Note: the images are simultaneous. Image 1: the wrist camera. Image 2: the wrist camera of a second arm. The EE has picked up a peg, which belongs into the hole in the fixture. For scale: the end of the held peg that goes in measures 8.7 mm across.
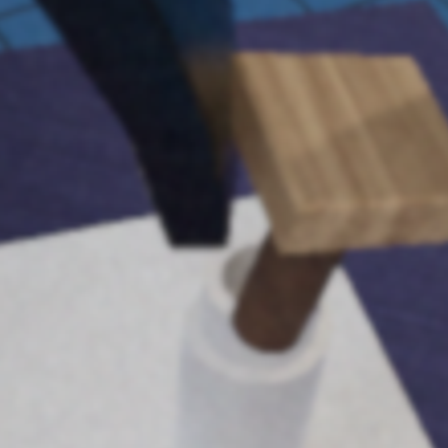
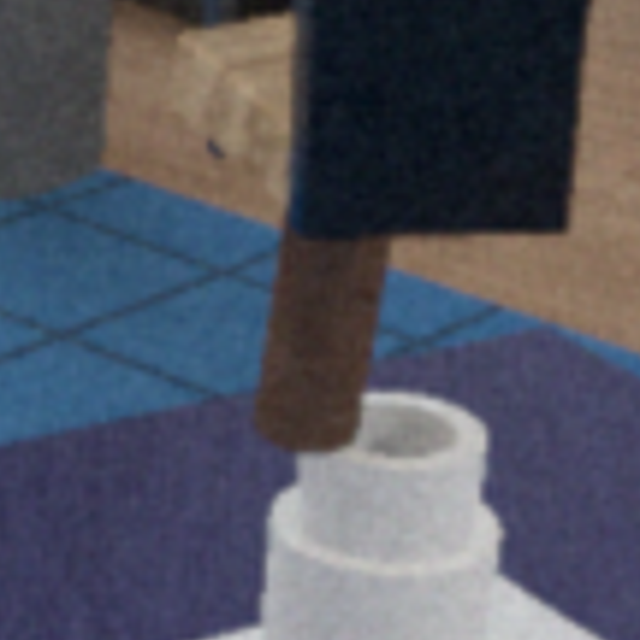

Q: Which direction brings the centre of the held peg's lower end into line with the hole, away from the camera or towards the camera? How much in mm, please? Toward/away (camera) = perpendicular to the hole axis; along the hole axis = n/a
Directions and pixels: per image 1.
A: Away, 7.5 mm
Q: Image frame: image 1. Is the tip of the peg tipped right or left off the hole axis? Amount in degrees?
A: Left, 10.2°
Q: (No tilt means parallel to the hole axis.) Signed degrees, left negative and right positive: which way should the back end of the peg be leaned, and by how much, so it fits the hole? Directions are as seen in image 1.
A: -10.2°
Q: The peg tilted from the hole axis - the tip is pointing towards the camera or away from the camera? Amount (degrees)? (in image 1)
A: Towards, 1.9°
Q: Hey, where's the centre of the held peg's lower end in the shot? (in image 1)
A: (266, 323)
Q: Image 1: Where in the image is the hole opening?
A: (265, 277)
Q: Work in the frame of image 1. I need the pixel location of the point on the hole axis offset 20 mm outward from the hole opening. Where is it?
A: (285, 160)
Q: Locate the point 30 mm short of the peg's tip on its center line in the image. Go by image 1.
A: (353, 141)
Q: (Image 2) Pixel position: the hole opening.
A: (394, 430)
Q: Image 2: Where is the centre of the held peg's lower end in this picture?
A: (306, 424)
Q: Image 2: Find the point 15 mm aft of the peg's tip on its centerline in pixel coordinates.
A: (331, 268)
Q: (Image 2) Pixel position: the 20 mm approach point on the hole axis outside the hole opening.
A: (416, 202)
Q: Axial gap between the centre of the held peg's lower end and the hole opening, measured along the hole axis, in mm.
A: 0.9 mm
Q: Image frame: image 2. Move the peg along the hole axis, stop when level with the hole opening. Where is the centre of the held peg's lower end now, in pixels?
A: (305, 434)
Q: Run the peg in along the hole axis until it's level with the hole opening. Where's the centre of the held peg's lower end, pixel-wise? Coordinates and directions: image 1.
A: (265, 328)
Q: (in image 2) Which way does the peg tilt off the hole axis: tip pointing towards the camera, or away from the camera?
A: Away
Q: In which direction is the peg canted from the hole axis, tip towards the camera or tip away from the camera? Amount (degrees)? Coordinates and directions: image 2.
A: Away, 9.6°
